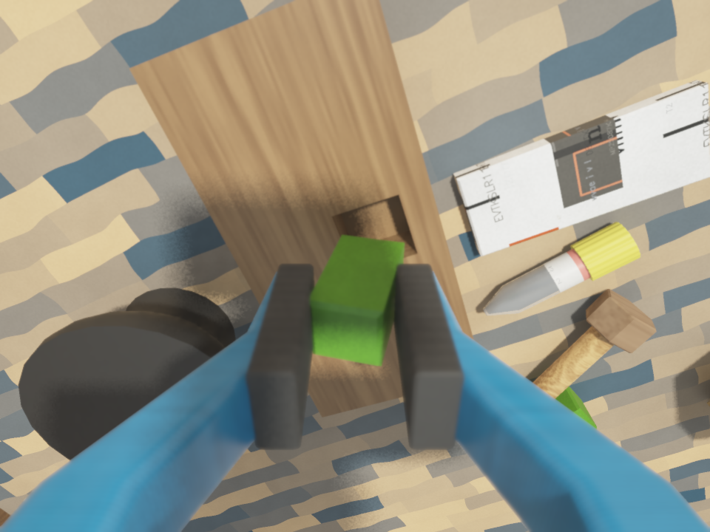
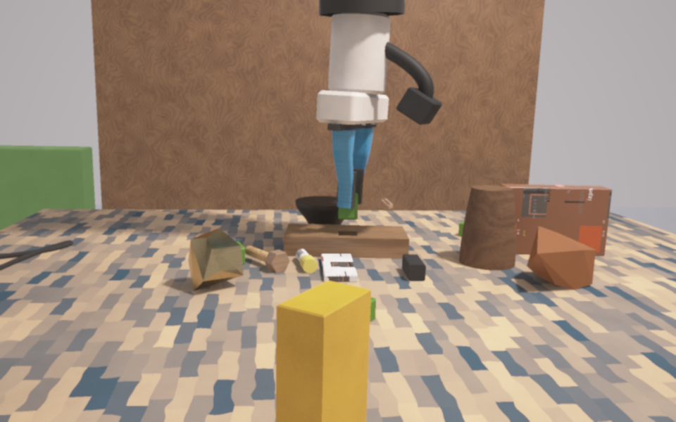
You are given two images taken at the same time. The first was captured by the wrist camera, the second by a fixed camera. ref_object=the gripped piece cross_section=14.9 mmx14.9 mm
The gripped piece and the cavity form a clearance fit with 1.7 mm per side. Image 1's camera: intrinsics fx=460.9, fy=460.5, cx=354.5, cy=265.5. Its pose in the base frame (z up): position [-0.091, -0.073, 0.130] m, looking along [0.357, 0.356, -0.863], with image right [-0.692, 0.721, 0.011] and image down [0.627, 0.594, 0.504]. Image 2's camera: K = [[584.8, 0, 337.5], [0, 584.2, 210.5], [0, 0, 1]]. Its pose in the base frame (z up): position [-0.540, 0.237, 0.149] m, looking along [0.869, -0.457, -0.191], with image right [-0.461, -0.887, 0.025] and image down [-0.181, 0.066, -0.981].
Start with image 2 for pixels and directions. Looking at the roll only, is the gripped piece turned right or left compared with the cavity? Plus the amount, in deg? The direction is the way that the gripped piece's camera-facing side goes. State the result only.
Left, 19°
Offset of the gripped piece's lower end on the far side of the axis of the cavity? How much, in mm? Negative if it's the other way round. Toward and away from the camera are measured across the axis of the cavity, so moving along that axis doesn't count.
+1
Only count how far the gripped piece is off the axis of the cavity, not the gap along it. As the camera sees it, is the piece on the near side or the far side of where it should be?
the far side
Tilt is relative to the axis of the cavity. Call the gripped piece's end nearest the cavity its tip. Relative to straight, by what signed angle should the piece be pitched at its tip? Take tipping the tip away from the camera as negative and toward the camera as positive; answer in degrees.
-16°
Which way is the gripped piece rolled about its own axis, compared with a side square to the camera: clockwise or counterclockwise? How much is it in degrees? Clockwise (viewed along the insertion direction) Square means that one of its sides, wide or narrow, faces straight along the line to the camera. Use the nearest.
Unclear from this view: somewhere between 35° clockwise and 4° clockwise. A closer look or another angle would help.
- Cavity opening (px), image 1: (375, 235)
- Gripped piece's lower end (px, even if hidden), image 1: (373, 262)
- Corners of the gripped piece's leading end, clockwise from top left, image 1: (347, 236), (400, 243), (398, 287), (348, 279)
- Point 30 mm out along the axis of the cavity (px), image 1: (382, 298)
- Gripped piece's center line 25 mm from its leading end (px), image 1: (346, 332)
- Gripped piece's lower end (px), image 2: (348, 219)
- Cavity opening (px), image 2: (347, 233)
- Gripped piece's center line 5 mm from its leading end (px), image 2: (348, 214)
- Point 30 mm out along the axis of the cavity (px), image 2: (348, 203)
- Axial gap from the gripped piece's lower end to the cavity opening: 14 mm
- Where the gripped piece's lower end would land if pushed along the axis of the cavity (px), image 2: (347, 233)
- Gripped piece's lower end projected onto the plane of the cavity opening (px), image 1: (370, 237)
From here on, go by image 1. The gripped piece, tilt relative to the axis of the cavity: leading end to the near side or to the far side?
Near side
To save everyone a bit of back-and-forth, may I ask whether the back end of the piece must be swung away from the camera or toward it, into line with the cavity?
Toward
